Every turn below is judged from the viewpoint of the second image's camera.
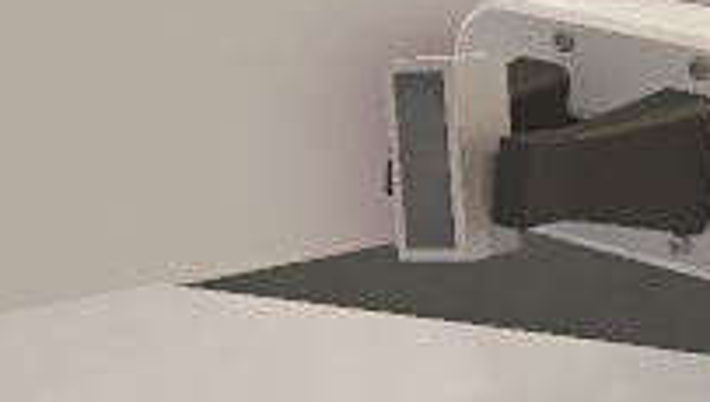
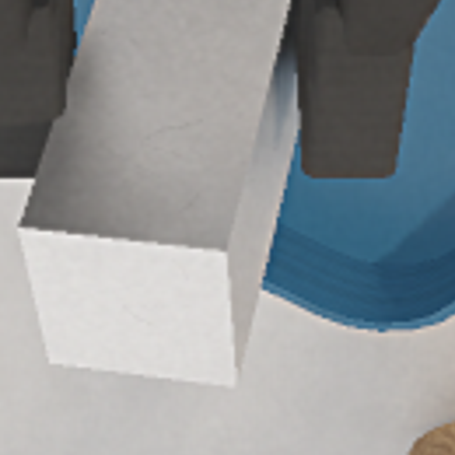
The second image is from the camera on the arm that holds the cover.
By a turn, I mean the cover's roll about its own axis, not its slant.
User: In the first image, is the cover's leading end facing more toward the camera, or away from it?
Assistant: toward
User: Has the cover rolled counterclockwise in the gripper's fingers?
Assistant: no
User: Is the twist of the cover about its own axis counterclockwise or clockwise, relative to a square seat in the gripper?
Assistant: clockwise
